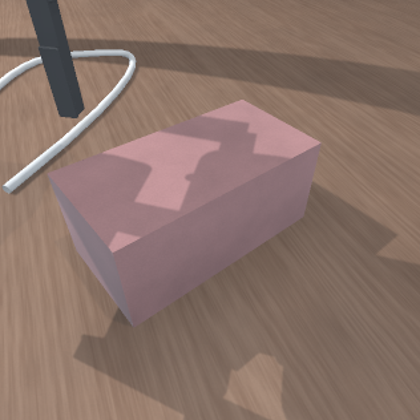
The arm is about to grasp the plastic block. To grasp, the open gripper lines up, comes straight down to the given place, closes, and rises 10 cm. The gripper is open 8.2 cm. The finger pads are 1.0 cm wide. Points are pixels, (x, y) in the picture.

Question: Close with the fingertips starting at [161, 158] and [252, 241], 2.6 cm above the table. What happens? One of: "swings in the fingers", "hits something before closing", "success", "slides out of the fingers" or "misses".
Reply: success
